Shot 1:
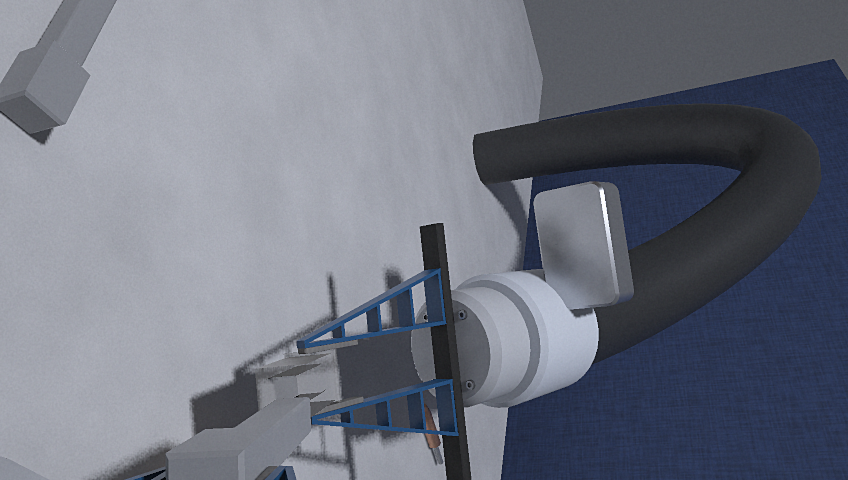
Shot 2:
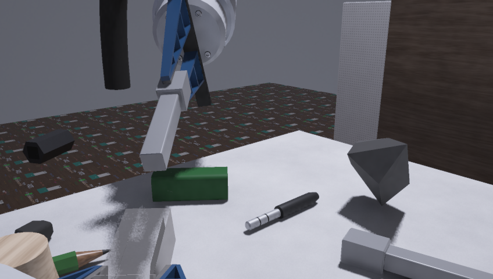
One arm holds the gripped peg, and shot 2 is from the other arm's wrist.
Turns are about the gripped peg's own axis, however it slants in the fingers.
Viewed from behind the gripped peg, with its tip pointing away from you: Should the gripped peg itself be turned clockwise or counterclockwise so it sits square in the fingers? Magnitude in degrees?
4 deg clockwise
